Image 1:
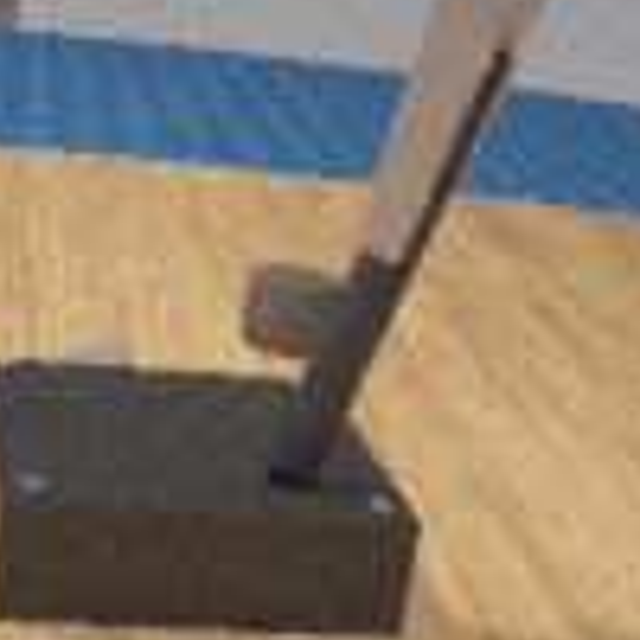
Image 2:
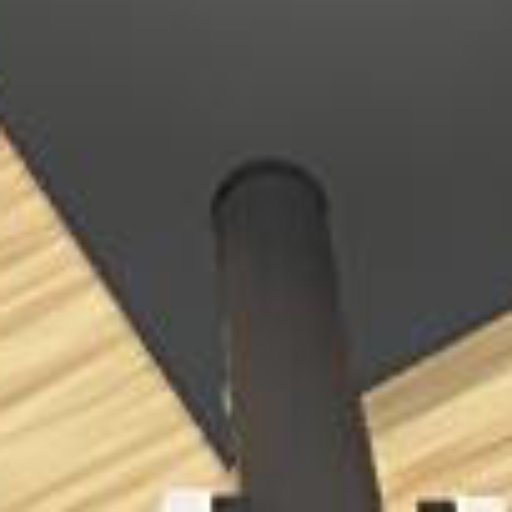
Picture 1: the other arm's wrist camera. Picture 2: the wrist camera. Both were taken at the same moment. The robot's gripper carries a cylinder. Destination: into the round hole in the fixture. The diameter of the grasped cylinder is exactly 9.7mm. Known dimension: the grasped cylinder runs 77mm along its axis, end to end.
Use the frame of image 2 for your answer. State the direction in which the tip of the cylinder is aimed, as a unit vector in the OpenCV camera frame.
[-0.05, -0.42, 0.91]
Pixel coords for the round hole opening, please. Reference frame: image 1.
[291, 479]
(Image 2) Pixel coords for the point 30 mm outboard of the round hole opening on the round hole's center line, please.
[254, 341]
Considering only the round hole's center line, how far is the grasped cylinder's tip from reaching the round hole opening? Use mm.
2 mm
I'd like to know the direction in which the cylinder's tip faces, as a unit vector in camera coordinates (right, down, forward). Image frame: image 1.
[-0.37, 0.85, 0.37]
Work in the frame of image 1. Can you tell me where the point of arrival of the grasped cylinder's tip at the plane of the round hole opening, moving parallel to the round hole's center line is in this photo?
[287, 478]
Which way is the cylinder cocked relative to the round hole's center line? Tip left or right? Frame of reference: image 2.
Left
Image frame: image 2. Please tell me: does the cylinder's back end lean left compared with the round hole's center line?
No
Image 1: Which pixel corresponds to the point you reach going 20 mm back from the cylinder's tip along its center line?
[340, 359]
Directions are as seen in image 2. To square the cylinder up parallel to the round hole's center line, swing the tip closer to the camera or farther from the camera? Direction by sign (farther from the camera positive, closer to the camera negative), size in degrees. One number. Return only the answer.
13.9
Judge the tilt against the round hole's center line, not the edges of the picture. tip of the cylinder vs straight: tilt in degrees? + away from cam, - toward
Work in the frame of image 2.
-13.9°
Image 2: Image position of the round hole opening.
[269, 218]
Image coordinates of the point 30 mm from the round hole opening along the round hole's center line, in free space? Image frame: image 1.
[318, 307]
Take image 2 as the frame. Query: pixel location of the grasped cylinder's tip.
[268, 218]
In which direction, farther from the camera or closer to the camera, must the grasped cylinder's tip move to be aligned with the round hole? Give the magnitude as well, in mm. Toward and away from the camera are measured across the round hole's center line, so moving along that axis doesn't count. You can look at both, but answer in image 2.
1 mm farther
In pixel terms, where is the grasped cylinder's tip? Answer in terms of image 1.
[289, 465]
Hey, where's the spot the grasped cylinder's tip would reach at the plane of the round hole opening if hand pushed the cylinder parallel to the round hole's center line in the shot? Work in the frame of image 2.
[269, 210]
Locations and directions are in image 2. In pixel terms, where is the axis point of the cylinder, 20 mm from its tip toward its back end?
[289, 355]
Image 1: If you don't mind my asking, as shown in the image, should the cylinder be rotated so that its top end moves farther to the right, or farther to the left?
Its top end should move 16.0° farther to the left.
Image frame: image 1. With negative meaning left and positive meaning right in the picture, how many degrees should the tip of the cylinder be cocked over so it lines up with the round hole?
16.0°
